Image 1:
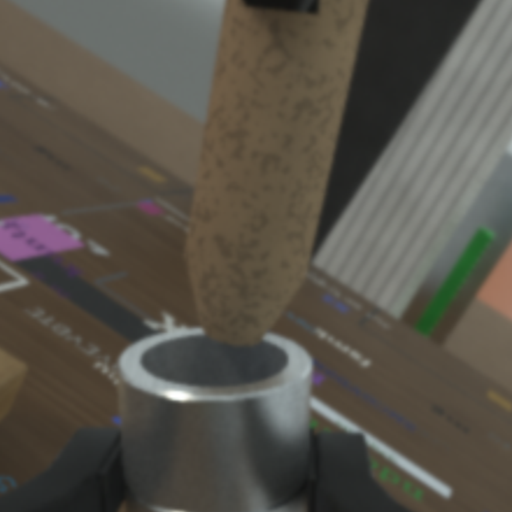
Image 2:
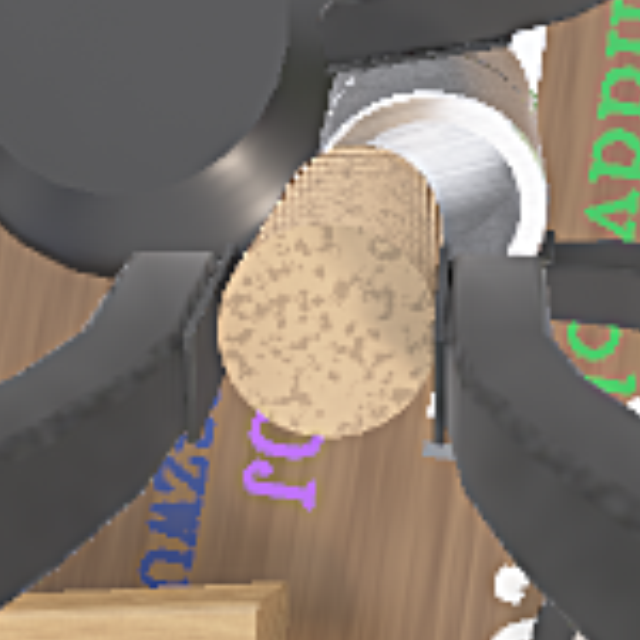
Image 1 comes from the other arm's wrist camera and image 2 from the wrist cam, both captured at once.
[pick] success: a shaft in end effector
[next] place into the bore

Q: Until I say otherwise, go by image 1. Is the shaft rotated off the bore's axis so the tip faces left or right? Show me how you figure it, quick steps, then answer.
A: Tip at [232, 333]
30 mm back along its center line: [278, 91]
If it were straight, that would be at [230, 84]
The difference has a component of 47.7 px right
At about 8.76 px/mm, that's 47.7 / 8.76 = 5.4 mm
Its back end leans asin(5.4 / 30) = 10° that way, so its tip points left
So: left
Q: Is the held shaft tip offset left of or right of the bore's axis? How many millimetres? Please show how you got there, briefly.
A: Tip at [232, 333], bore at [215, 358]
Gap along the axis ≈ 1.2 mm
Pushed straight in, it lands at [232, 341]
Its miss has a component of 17.3 px right
Scale that way ≈ 7.95 px/mm
Offset = 17.3 / 7.95 = 2.2 mm
So: right, 2.2 mm
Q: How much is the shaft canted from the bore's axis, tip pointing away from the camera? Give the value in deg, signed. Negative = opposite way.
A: +3
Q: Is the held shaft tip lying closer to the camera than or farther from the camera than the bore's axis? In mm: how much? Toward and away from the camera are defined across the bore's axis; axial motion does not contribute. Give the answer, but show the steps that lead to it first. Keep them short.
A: Image 1: tip at [232, 333], bore at [215, 358]
Image 2: tip at [364, 208], bore at [429, 208]
Let g be the gap along the axis, d the offset away from image 1's camera, and s the offset to the right in image 1
s ≈ 2.2 mm
In image 1 it looks 3.2 mm out along the axis: 0.93 g + 0.36 d = 3.2
In image 2 it looks -6.4 mm across the axis (right is positive): -0.95 d - 0.3 s = -6.4
Solving: g = 1.1 mm, d = 6.0 mm
So: farther, 6.0 mm
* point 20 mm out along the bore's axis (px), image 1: [212, 193]
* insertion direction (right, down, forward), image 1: [-0.02, 0.91, 0.42]
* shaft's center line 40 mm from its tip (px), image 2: [337, 300]
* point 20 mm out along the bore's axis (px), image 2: [428, 288]
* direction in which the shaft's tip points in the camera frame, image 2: [-0.01, -0.18, 0.98]
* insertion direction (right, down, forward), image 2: [-0.01, -0.36, 0.93]
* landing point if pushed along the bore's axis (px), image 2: [365, 204]
